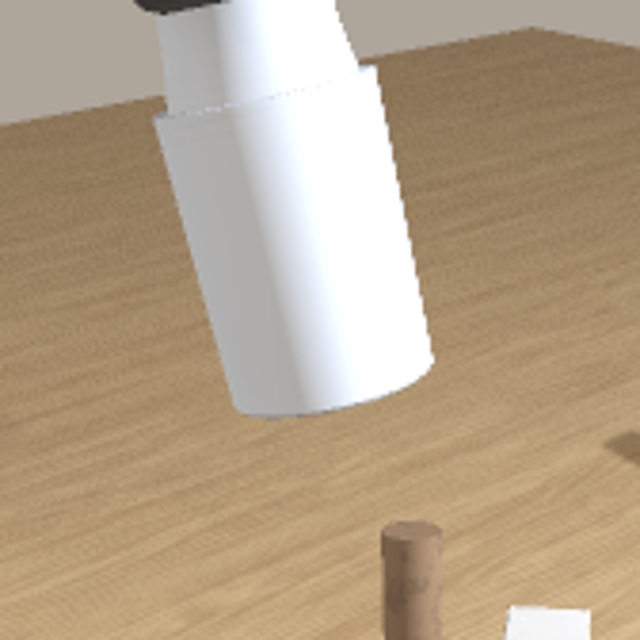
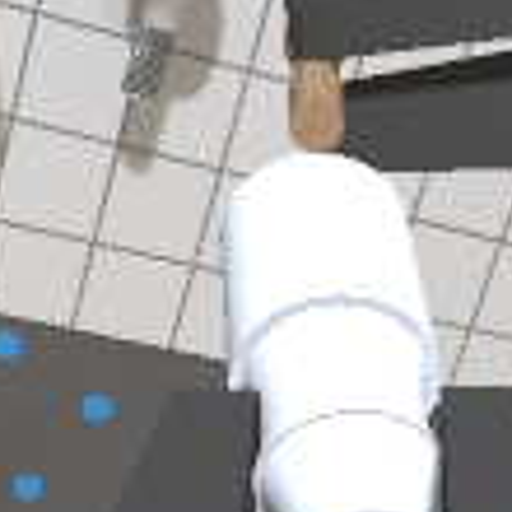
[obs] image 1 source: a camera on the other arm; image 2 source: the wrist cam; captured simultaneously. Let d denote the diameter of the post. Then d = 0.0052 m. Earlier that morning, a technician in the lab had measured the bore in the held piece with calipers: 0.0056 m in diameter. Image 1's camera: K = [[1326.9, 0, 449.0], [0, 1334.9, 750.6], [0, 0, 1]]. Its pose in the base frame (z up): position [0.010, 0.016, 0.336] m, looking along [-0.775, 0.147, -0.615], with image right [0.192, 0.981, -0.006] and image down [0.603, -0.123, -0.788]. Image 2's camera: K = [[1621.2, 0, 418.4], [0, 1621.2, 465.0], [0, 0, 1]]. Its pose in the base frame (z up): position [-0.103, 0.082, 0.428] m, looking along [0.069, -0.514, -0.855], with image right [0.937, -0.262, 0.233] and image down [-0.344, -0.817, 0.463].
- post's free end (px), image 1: (411, 530)
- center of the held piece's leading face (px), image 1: (333, 383)
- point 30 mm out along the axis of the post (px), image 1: (406, 149)
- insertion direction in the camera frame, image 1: [0.00, 0.88, 0.47]
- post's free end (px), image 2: (315, 126)
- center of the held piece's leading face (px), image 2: (314, 236)
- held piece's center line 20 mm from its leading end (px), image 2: (333, 367)
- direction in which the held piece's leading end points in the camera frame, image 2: [-0.13, -0.63, 0.76]
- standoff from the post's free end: 12.3 mm
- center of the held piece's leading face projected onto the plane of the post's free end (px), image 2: (313, 190)
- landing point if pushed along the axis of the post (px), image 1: (339, 526)
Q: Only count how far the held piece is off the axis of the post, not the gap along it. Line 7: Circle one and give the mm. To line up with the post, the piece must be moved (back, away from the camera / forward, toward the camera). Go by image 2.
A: Forward, toward the camera, 6.4 mm
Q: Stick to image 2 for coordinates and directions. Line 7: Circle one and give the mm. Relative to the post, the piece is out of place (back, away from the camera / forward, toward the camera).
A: Back, away from the camera, 6.4 mm
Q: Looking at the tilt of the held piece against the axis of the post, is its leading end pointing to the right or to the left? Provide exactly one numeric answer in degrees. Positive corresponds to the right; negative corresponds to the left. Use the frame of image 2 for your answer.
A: -4.3
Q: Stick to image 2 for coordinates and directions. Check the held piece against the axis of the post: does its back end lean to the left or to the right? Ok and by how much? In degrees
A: 4.3° right
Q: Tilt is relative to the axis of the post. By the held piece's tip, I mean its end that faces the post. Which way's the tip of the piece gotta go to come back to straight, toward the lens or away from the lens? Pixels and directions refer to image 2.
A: Away
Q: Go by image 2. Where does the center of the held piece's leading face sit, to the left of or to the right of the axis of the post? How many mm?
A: 0.2 mm left
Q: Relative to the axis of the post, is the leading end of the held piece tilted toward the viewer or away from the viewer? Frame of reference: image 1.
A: away
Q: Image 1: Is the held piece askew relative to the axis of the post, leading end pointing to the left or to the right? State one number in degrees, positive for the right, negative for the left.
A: 11.3
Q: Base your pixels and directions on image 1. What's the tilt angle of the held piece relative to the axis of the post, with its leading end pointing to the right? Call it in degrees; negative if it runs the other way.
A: 11.3
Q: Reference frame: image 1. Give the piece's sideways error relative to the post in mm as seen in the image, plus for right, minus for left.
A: -6.2 mm
